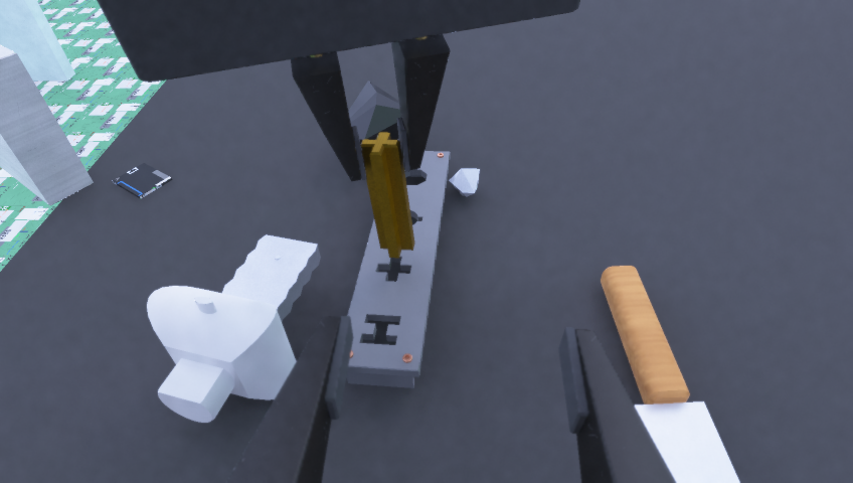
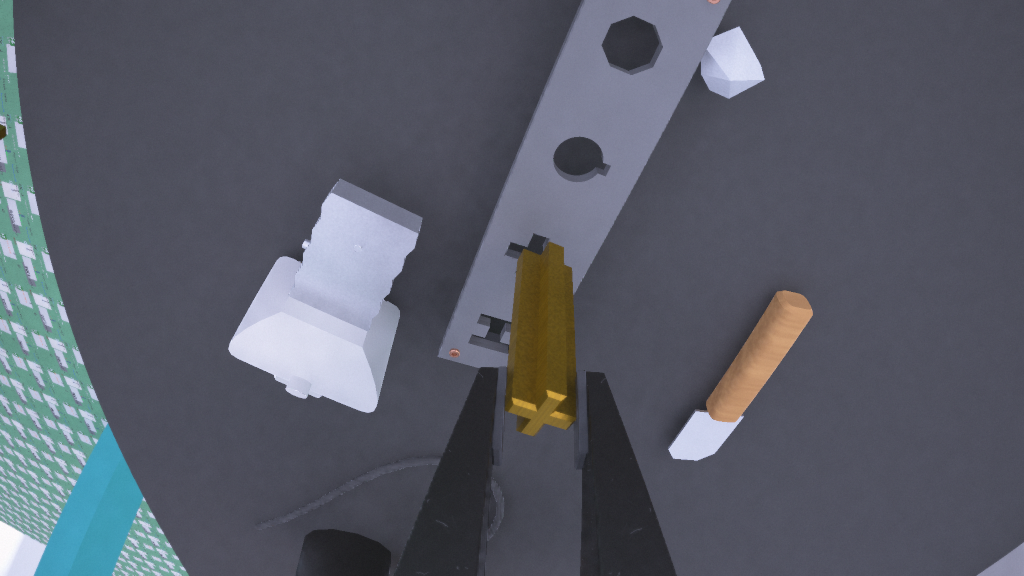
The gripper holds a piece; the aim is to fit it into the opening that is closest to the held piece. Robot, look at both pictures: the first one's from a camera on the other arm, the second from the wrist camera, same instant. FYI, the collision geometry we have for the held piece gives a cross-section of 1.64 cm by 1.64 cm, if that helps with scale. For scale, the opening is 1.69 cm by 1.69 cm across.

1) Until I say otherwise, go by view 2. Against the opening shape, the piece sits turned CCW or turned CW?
CW
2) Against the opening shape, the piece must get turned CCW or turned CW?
CCW
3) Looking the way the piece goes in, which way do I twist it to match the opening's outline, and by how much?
Counterclockwise, 3°
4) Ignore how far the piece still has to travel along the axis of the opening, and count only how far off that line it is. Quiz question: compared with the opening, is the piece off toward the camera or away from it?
Toward it
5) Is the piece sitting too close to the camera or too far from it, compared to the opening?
Too close
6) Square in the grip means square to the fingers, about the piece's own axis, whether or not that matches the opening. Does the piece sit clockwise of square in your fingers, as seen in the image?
Yes
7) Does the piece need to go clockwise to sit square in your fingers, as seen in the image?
No
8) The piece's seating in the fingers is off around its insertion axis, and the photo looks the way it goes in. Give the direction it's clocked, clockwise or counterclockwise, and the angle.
clockwise, 22°
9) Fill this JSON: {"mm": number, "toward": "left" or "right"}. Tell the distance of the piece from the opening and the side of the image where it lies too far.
{"mm": 4.0, "toward": "right"}
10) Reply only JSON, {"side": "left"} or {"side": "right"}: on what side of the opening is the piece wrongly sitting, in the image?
{"side": "right"}
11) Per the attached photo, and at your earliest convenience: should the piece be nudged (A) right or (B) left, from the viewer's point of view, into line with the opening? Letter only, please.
B
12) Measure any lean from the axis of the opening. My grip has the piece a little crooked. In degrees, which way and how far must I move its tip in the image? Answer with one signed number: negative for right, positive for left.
2°
